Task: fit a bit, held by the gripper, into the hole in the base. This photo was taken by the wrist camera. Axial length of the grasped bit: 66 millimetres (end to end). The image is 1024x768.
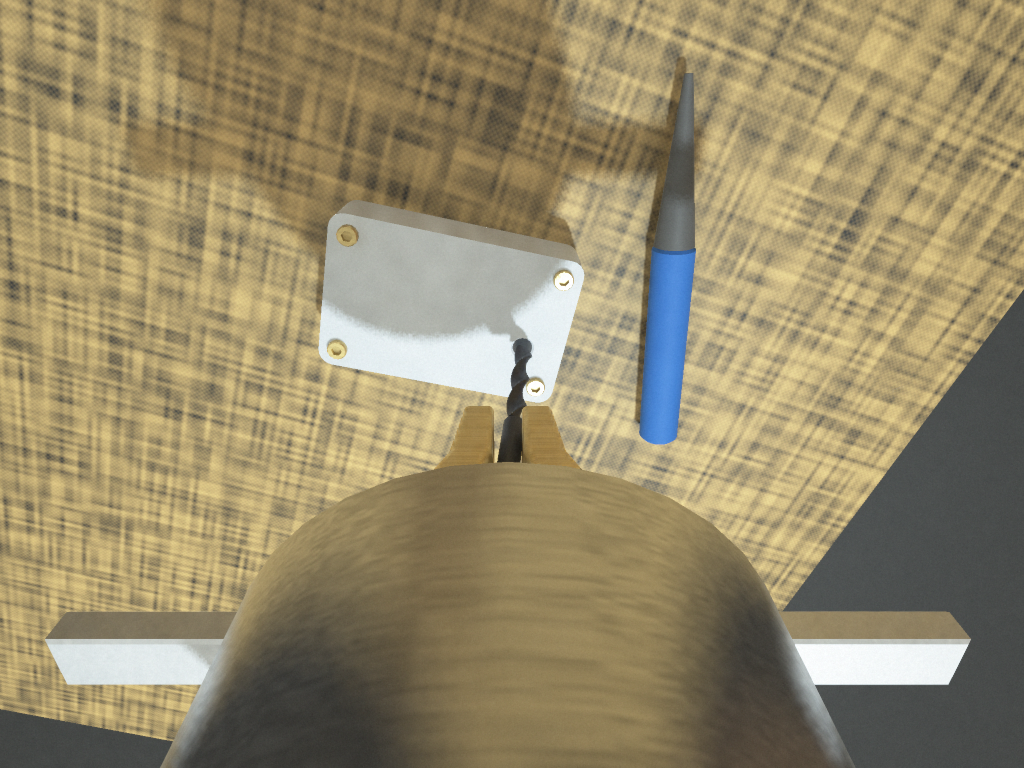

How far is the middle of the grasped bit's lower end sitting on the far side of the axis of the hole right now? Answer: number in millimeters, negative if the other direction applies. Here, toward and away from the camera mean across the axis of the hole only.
0
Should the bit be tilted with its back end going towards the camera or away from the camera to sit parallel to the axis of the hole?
towards
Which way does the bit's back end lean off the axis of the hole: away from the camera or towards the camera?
away
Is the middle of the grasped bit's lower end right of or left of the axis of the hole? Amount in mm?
0 mm
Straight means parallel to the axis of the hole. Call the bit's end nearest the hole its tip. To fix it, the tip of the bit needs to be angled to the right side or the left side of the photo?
It needs to be angled to the left side.
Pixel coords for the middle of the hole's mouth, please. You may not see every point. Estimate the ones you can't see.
(522, 347)
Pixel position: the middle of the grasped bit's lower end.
(524, 350)
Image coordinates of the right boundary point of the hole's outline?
(532, 347)
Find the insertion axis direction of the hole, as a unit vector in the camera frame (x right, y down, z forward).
[0.00, -0.47, 0.88]
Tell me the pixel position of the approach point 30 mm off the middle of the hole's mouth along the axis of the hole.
(524, 397)
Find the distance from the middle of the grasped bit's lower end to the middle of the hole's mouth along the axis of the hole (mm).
3
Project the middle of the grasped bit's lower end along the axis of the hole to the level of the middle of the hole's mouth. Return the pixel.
(523, 346)
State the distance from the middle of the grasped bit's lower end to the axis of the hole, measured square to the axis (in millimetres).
1
